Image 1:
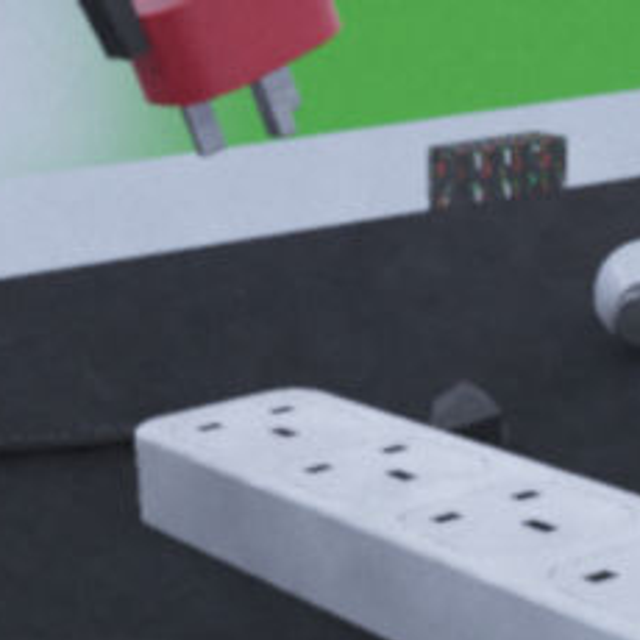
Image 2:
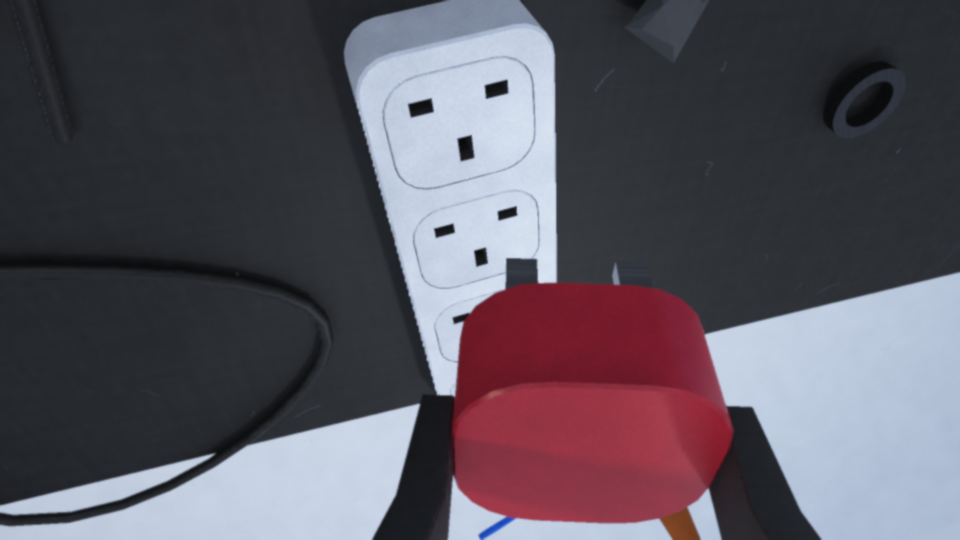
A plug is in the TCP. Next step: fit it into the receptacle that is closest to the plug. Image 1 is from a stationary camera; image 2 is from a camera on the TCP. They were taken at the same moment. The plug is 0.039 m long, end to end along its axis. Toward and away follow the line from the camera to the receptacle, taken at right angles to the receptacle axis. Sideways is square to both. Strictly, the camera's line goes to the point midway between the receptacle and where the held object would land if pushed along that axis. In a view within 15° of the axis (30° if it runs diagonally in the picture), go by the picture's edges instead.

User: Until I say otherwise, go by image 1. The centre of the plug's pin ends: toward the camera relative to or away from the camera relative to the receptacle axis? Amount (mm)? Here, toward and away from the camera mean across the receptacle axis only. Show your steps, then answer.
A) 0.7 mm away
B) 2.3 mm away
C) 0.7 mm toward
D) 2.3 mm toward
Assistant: Image 1: leading end at x=268, y=133, receptacle at x=267, y=426
Image 2: leading end at x=570, y=298, receptacle at x=463, y=127
Let g be the gap along the axis, d the offset away from image 1's camera, and s the offset to the right in image 1
s ≈ 3.6 mm
In image 1 it looks 68.8 mm out along the axis: 0.96 g + 0.28 d = 68.8
In image 2 it looks 4.1 mm across the axis (right is positive): 0.76 d + 0.65 s = 4.1
Solving: g = 71.0 mm, d = 2.3 mm
So: B
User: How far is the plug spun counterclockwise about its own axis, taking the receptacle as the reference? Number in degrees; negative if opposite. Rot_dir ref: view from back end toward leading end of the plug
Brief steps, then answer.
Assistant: Across its leading end, its midline runs from x=219, y=160 to x=317, y=107
Matched to the receptacle, that would run from x=222, y=160 to x=313, y=107
So it's rolled about 7° clockwise
So: -7
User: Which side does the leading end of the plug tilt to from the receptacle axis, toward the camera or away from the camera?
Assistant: Away
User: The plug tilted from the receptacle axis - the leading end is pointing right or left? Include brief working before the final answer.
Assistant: Leading end at x=268, y=133
30 mm back along its center line: x=222, y=12
If it were straight, that would be at x=262, y=1
The difference has a component of 40.4 px left
At about 4.33 px/mm, that's 40.4 / 4.33 = 9.3 mm
Its back end leans asin(9.3 / 30) = 18° that way, so its leading end points right
So: Right
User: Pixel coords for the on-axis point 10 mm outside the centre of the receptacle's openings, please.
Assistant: x=265, y=387
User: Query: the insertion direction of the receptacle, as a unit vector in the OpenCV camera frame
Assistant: [0.07, 0.92, 0.39]
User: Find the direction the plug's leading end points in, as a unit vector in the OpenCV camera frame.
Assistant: [0.38, 0.81, 0.44]
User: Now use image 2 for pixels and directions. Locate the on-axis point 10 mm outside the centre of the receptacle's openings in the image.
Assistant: x=472, y=146
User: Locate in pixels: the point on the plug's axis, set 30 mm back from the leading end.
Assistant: x=581, y=417
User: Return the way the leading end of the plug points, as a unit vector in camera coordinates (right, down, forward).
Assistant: [0.04, -0.67, 0.74]
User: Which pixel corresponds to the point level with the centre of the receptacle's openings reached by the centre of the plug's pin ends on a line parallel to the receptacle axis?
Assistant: x=477, y=123
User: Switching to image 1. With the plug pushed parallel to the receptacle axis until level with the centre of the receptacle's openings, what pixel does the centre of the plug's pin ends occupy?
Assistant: x=281, y=422
